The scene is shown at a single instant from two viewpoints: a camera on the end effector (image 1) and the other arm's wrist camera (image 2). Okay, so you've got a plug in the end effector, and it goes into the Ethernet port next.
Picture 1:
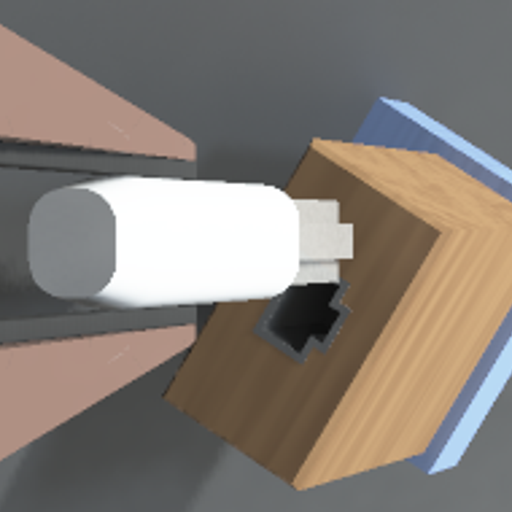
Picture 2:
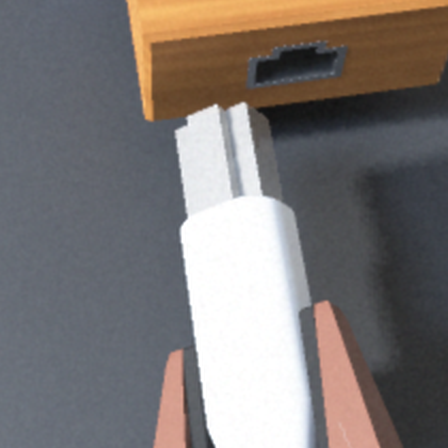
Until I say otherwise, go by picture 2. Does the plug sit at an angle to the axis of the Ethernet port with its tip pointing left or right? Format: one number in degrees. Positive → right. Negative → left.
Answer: 1
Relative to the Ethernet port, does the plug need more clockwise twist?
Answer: Yes.
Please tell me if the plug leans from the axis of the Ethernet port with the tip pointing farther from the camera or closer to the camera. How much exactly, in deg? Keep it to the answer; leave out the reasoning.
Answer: farther, 2 degrees
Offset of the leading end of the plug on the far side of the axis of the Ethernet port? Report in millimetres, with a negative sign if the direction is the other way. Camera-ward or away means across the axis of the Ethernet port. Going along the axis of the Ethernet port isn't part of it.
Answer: -3
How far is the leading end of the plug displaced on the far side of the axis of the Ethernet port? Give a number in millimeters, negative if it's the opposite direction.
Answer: -3
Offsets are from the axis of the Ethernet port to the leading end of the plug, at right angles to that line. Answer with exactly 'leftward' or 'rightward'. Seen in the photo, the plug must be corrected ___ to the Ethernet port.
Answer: rightward
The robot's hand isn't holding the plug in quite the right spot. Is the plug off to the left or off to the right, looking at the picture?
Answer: It's off to the left.
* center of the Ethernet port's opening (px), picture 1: (301, 307)
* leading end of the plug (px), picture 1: (316, 241)
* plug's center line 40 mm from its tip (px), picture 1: (127, 242)
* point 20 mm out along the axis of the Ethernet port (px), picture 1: (213, 315)
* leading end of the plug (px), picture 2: (221, 123)
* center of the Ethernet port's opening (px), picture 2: (296, 67)
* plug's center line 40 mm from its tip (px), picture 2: (266, 398)
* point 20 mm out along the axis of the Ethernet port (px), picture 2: (322, 192)
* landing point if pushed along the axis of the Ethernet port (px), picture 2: (212, 75)
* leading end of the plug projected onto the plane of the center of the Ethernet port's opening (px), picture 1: (347, 241)
